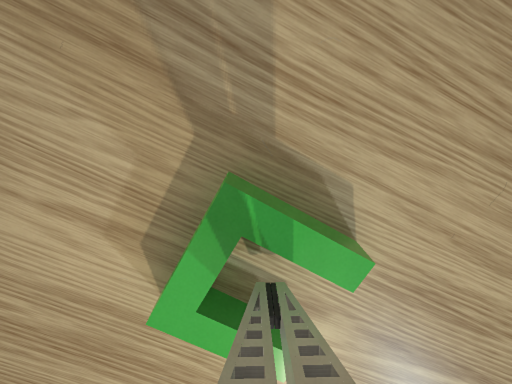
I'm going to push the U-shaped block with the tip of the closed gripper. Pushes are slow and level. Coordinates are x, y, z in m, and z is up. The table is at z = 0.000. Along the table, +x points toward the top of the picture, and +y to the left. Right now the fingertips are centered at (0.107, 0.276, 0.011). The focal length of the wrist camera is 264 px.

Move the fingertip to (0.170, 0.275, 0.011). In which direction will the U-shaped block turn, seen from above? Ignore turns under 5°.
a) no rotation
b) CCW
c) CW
b

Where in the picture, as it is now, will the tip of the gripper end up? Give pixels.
(274, 157)

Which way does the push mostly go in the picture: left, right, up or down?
up

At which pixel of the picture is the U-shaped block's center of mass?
(245, 274)
